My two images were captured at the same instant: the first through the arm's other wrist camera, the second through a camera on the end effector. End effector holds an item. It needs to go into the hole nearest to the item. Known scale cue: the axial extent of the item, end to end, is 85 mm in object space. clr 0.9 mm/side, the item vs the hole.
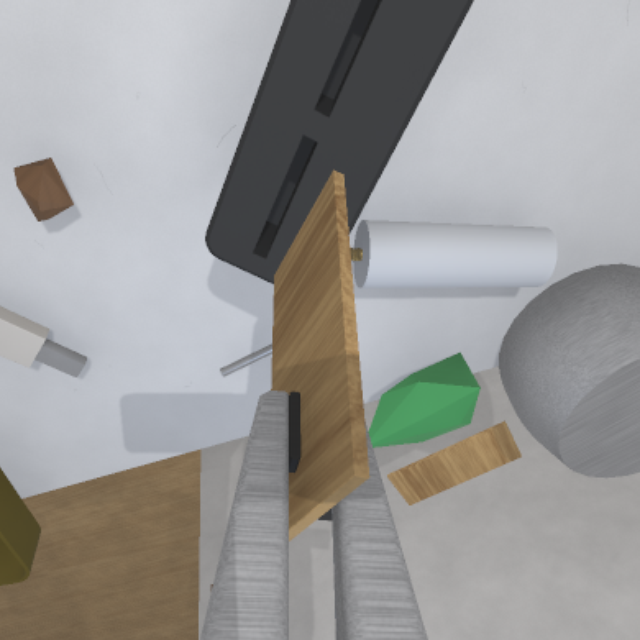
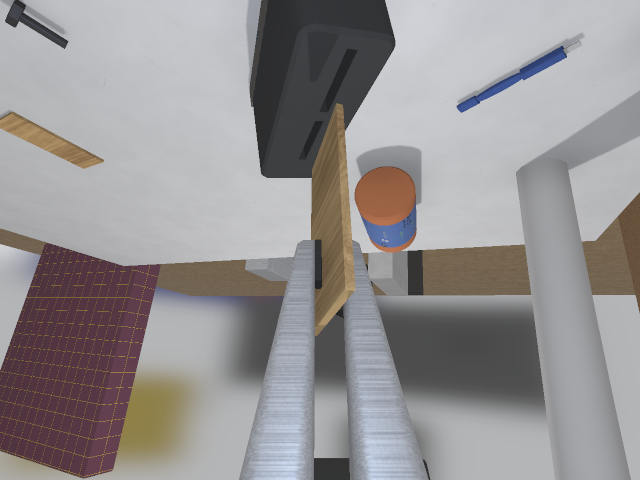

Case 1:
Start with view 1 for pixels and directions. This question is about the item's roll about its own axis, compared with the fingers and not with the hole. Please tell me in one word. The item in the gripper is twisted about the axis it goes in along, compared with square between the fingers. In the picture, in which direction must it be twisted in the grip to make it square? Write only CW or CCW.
CCW

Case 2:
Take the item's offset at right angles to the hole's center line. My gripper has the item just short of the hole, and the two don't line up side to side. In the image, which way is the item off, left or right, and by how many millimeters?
Right, 9 mm

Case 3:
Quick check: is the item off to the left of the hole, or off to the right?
It's off to the right.

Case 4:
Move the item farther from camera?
Yes

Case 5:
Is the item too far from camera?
No

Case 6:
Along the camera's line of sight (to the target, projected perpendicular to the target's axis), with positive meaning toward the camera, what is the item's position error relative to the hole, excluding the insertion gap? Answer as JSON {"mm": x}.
{"mm": 3}

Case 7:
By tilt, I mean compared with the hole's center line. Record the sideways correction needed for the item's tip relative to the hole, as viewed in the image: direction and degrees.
Right, 11°

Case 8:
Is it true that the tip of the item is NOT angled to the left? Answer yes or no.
no

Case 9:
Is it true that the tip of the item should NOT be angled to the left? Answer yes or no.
yes

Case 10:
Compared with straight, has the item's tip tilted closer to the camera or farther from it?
Closer to the camera.

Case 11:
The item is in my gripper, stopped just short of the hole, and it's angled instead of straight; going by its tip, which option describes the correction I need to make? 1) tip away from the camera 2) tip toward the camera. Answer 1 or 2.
1

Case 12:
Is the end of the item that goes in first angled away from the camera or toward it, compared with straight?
toward
